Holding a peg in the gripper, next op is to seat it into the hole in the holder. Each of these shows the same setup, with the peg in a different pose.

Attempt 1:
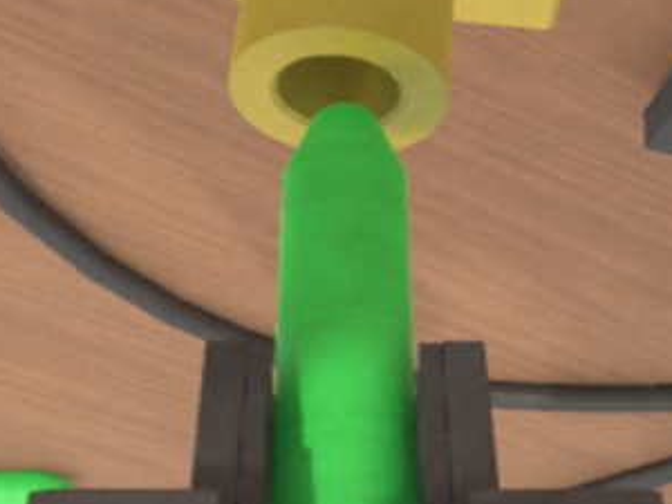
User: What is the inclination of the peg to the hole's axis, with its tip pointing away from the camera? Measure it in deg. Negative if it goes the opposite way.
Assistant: 8.9
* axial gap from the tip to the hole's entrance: 2.8 mm

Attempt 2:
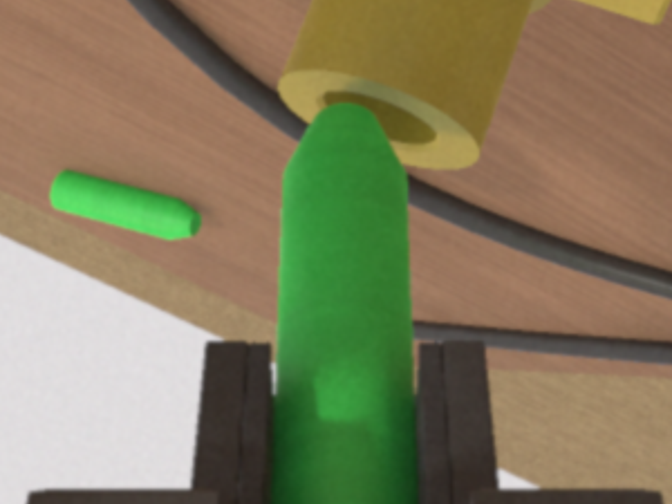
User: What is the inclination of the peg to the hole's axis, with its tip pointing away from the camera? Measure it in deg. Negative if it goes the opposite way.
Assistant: 25.9
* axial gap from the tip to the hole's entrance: 3.5 mm

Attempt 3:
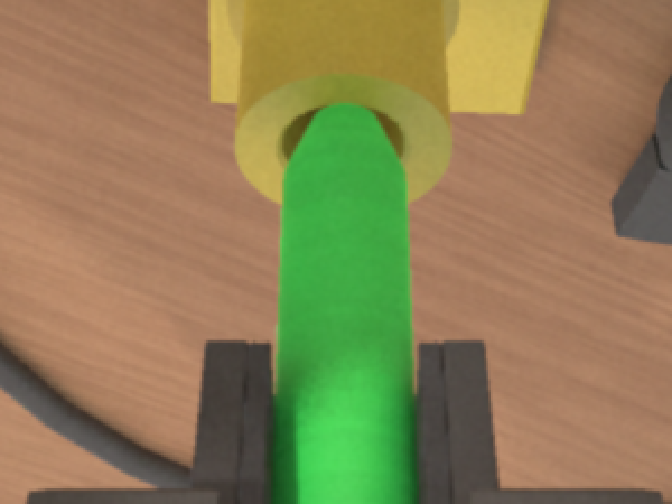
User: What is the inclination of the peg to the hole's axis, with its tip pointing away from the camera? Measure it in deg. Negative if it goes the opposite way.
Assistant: 0.0
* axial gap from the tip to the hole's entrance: 0.1 mm

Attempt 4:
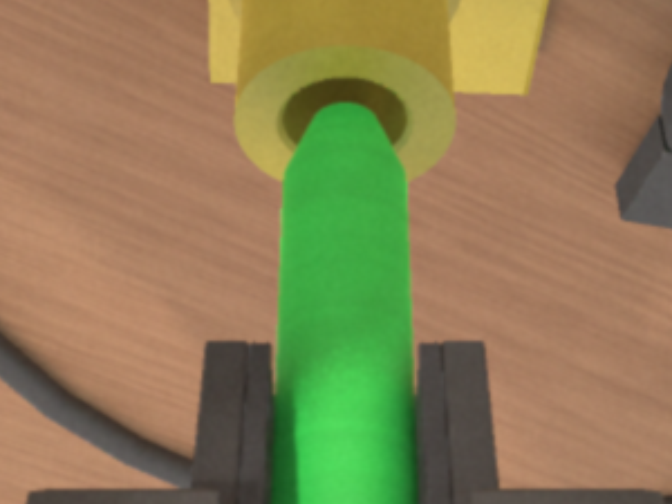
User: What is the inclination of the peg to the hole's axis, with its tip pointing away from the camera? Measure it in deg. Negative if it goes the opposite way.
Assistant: 0.0
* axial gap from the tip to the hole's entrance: 0.1 mm

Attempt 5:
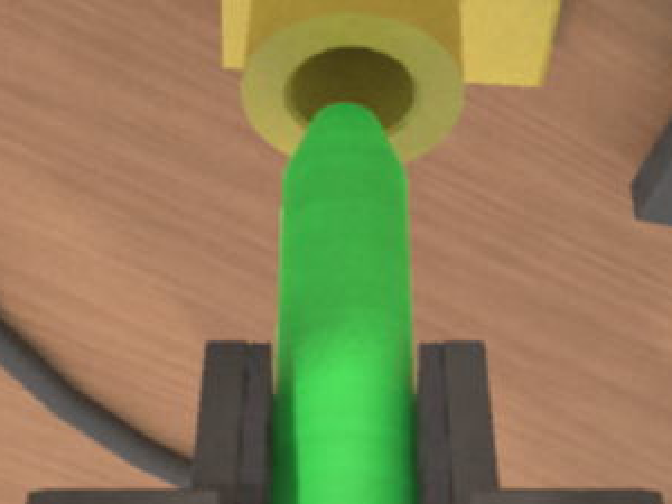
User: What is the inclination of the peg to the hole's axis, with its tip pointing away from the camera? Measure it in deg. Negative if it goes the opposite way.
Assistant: -1.5
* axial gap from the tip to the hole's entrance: 1.3 mm

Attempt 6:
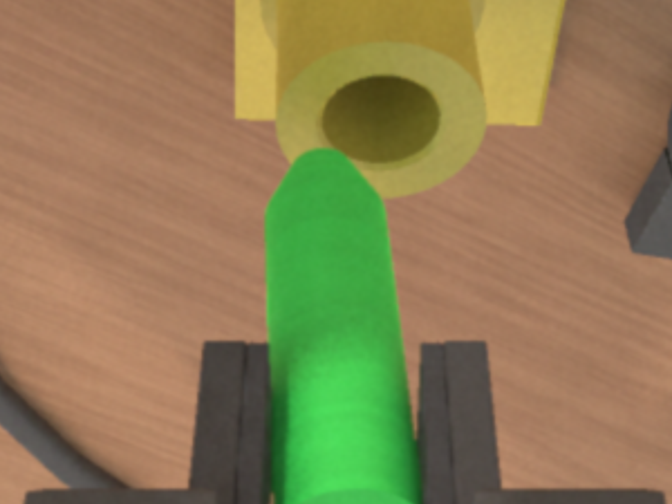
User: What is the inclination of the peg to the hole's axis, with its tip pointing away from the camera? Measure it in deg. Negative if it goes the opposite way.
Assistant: 5.8
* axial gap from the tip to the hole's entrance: 5.9 mm

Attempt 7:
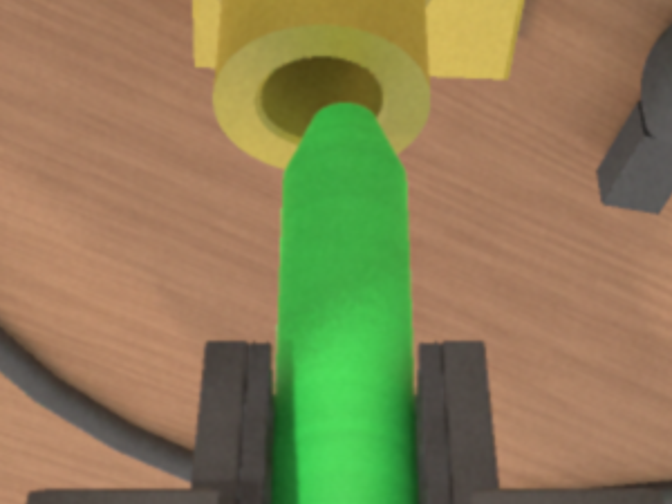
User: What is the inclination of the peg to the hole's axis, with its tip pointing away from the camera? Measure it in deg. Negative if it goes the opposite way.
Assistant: 0.0
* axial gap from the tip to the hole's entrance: 3.6 mm
